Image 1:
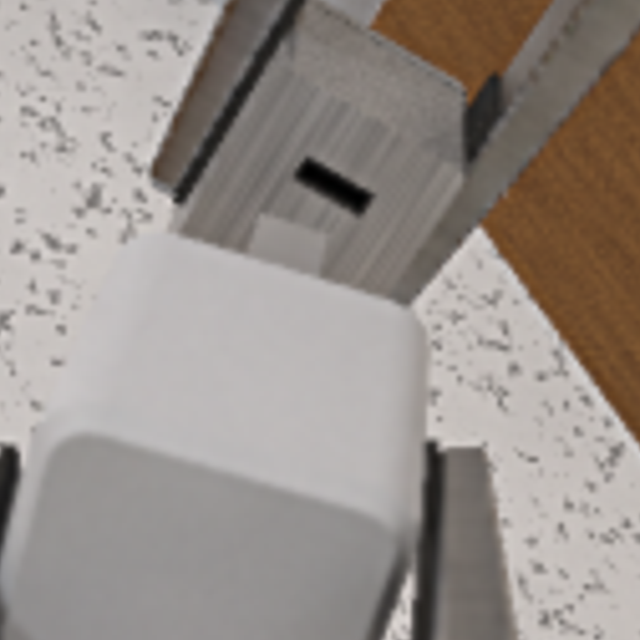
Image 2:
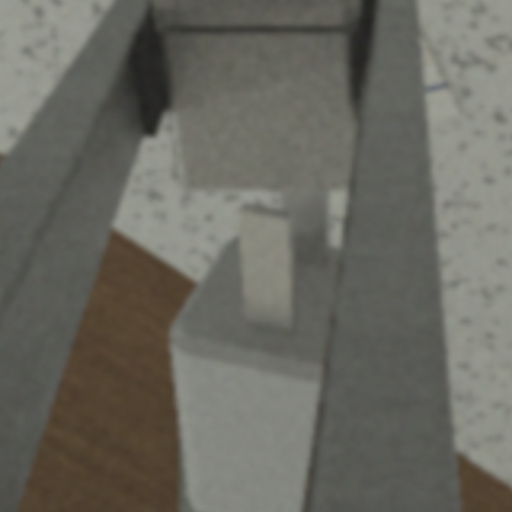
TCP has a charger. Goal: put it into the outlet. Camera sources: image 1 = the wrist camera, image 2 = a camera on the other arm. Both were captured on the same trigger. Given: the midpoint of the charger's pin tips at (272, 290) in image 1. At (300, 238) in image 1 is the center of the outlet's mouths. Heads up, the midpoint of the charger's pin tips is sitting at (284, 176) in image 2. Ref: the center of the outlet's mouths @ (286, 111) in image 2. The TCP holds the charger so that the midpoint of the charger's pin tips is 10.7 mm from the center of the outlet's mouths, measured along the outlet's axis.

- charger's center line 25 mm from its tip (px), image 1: (239, 420)
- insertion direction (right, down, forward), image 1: [0.03, -0.52, 0.86]

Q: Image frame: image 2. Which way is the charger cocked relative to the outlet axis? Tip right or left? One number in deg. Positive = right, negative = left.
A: 1
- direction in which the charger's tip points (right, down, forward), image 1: [0.03, -0.48, 0.87]
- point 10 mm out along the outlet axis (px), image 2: (292, 178)

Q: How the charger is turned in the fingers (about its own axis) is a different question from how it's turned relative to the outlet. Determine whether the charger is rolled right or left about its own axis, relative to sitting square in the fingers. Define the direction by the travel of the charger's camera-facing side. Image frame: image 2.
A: right

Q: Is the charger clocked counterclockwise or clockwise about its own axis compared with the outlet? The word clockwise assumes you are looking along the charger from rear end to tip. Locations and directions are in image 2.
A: counterclockwise

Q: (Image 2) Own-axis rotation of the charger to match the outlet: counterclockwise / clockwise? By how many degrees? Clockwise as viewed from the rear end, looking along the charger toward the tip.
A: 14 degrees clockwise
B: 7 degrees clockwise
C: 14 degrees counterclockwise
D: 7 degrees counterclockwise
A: A

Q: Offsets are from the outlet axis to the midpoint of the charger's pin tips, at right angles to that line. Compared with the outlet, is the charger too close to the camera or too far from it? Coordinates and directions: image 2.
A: Too far

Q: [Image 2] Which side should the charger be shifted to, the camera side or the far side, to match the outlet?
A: The camera side, 1.3 mm.

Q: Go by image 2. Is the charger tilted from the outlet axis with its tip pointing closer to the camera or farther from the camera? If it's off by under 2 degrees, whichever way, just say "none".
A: none

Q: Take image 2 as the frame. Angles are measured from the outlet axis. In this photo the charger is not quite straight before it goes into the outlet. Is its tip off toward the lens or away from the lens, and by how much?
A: Away from the lens, 2°
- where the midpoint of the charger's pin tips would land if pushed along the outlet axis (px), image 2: (278, 105)

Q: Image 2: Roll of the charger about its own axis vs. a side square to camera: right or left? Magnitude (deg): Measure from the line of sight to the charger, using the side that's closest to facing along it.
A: 23 degrees left
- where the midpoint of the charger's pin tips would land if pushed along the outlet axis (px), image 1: (283, 241)
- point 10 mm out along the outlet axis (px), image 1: (290, 284)
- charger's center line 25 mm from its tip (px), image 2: (292, 330)
